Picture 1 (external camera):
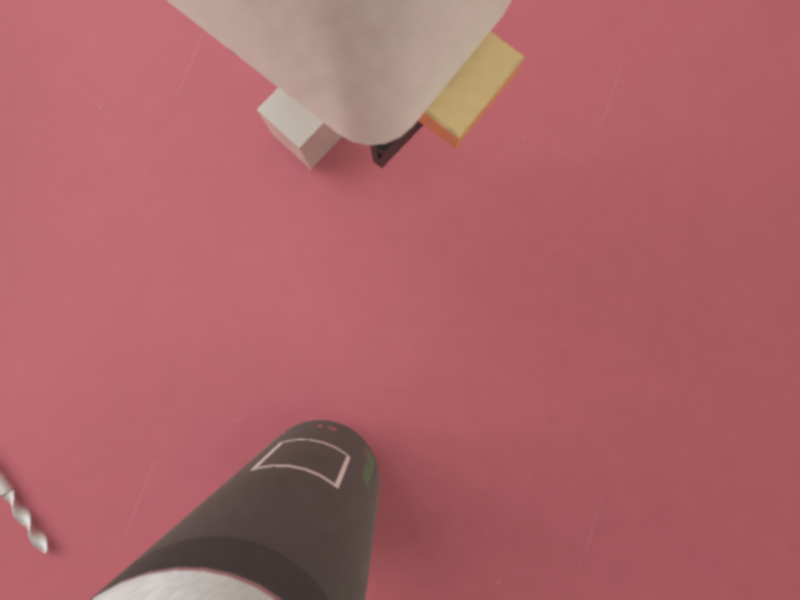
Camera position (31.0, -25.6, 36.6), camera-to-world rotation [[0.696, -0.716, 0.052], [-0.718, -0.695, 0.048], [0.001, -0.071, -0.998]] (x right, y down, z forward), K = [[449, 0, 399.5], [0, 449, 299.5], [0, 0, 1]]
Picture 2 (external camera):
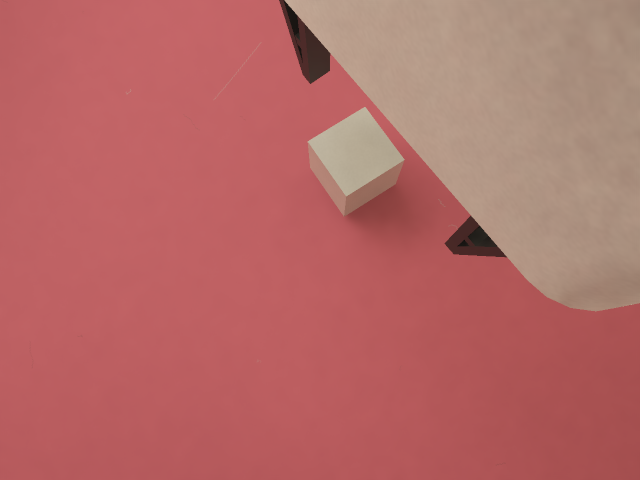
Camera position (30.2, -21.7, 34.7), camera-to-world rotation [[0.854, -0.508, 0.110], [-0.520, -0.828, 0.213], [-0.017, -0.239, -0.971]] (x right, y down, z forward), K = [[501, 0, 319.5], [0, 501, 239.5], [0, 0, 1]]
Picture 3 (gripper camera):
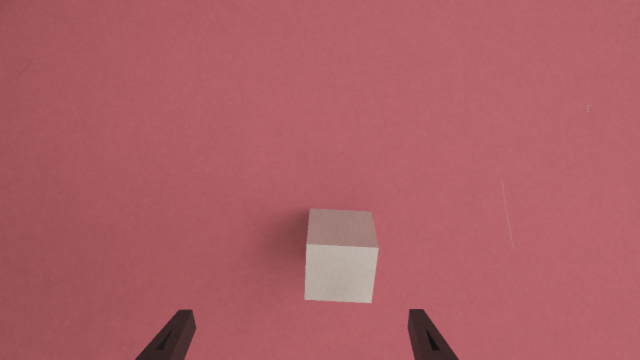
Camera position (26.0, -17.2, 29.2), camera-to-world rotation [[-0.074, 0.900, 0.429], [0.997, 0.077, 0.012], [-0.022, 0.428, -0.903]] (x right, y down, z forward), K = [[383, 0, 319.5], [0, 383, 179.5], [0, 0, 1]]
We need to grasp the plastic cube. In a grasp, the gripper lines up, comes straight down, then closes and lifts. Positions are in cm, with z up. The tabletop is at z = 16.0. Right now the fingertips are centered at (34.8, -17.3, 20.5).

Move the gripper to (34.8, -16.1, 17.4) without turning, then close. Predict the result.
It's held firmly, and lifts cleanly.

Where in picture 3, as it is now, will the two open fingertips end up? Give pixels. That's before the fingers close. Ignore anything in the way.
(253, 257) and (426, 256)

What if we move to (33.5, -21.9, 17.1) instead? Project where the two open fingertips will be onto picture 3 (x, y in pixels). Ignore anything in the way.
(98, 212) and (273, 210)

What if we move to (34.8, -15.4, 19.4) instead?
(263, 299) and (461, 298)
